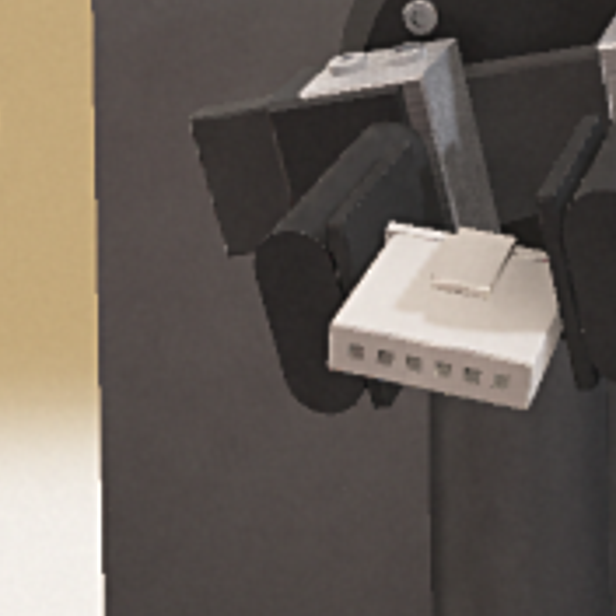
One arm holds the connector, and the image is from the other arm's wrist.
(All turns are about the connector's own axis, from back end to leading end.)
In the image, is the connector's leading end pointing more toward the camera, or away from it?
Toward
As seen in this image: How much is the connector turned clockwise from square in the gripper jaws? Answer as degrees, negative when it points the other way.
19
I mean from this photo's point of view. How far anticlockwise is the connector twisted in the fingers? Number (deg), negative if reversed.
-19
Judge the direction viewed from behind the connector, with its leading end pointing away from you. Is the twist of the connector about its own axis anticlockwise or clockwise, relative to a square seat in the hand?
Anticlockwise
